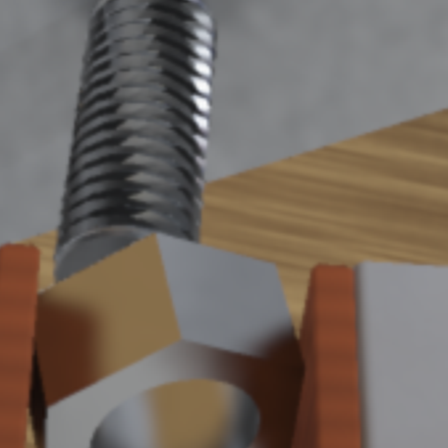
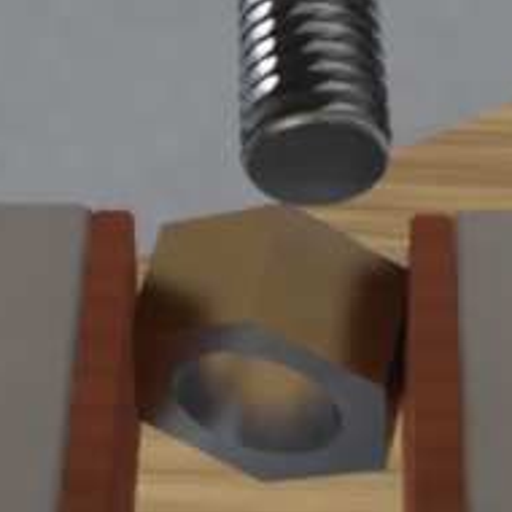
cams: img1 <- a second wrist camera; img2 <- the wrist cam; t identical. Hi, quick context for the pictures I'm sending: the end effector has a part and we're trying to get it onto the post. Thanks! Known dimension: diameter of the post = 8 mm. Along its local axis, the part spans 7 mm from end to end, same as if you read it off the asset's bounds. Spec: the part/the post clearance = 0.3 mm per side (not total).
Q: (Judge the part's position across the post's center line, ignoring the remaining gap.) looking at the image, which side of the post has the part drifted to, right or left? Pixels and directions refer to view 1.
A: right
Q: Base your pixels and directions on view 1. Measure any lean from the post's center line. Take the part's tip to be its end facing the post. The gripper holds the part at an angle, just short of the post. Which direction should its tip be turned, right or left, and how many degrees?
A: Right, 16 degrees
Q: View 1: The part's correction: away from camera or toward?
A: Away from the camera.
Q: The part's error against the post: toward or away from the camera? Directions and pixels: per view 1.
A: Toward
